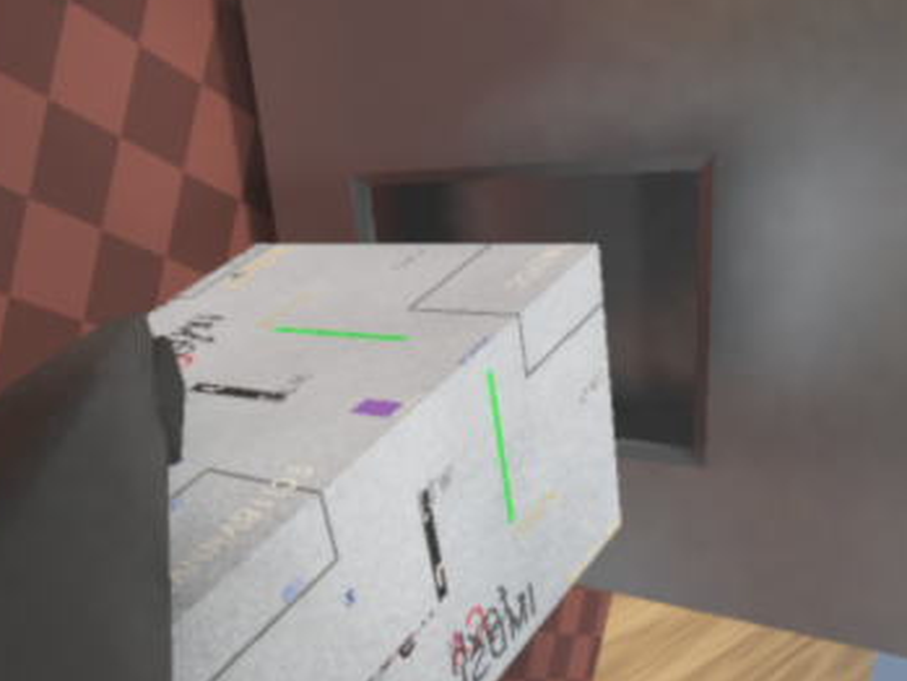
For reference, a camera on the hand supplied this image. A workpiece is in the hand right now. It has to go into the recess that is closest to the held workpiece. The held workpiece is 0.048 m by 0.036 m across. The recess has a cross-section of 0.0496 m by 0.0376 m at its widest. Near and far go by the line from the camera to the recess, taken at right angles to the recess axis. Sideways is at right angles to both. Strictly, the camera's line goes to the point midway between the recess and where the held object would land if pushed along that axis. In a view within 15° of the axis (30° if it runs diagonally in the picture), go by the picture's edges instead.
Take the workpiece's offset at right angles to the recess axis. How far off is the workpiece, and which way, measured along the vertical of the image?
0.8 mm toward the bottom
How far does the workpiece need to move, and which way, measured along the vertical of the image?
0.8 mm toward the top
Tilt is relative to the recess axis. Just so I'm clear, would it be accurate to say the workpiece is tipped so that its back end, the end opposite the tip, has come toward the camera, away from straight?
No
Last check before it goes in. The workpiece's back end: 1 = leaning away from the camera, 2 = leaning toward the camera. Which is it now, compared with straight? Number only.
1
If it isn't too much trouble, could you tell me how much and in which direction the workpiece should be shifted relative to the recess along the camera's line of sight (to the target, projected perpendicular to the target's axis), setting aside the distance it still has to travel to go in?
0.7 mm away from the camera
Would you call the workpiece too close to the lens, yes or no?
Yes
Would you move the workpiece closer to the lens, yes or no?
No
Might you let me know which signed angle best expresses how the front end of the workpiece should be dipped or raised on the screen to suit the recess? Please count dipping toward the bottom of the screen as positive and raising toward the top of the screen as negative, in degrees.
+6°
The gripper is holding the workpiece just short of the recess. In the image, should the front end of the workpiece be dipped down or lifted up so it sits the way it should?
down
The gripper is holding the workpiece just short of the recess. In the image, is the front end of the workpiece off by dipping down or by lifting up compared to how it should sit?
up
